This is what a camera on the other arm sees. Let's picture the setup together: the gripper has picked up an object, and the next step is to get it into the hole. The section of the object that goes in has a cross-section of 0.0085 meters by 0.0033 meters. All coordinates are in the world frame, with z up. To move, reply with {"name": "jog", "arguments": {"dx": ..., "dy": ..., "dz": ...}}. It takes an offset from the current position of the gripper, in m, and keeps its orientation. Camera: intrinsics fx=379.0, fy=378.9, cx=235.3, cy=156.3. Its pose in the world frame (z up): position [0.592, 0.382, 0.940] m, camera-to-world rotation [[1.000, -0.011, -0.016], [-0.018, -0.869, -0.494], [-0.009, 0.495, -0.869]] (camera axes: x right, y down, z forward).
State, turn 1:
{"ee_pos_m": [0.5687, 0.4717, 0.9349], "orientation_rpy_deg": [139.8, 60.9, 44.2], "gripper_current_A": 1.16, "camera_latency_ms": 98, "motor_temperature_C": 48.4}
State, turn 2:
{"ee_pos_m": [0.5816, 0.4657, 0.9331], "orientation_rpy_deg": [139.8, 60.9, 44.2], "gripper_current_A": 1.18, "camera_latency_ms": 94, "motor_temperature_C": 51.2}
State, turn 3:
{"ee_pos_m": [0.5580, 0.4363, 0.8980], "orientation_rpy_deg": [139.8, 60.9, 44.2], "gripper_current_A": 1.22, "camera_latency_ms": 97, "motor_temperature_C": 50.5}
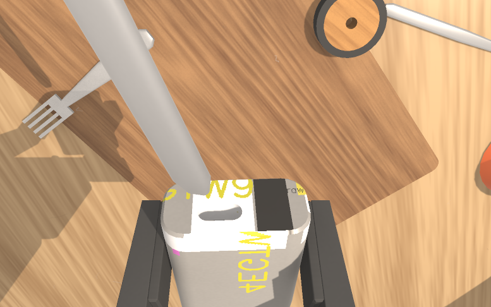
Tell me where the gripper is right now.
[0.5580, 0.4363, 0.8980]
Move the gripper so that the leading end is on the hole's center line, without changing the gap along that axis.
{"name": "jog", "arguments": {"dx": 0.0041, "dy": 0.0001, "dz": -0.0005}}
